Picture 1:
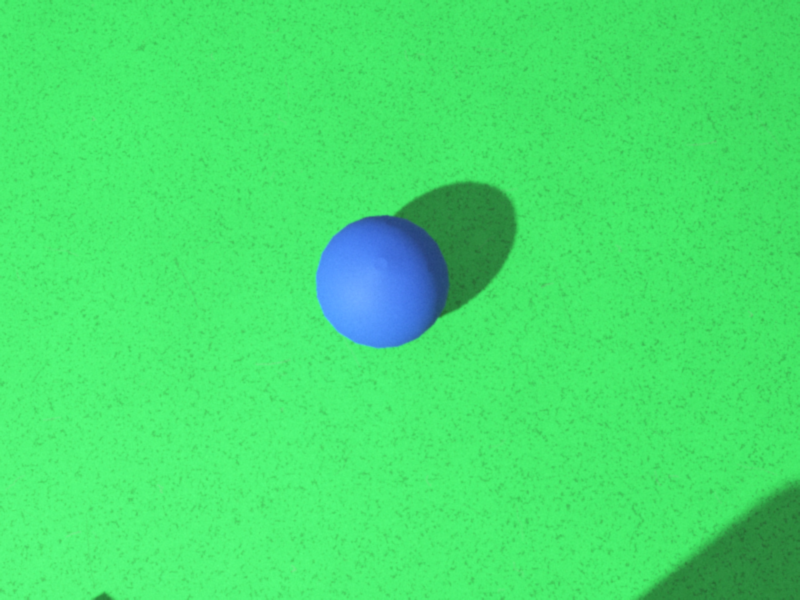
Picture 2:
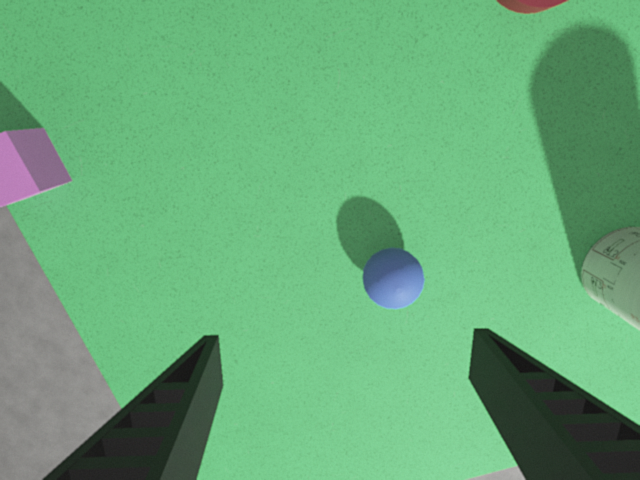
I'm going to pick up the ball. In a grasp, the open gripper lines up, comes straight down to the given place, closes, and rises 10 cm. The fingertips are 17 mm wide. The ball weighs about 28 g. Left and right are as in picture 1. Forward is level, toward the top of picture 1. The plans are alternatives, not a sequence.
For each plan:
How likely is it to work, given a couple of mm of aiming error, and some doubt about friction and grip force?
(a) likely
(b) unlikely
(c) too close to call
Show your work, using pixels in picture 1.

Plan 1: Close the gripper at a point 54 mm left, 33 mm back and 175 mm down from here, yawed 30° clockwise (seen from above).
Open fingertips: [312, 301] and [385, 114]
Their height above the table: 27 mm
Way in: a finger hits the ball at [332, 306].
Answer: b

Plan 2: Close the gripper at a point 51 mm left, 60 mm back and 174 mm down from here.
Open fingertips: [338, 181] and [374, 390]
Their height above the table: 27 mm
Way in: clear.
The fingers overlap it by 18 mm from their tips.
Width at the pads: 42 mm
Once gripped, the pads press on it about 10° from head-on.
Weight: about 28 g
Center of mass: [382, 282], 9 mm horizontally from the middle of where it's gripped
The pads can hold that.
Answer: a

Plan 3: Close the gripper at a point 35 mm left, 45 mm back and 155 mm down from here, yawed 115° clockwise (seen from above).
Open fingertips: [289, 188] and [522, 247]
Their height above the table: 46 mm
Way in: clear.
Between the pads: nothing. They close 3 mm short of it.
Answer: b
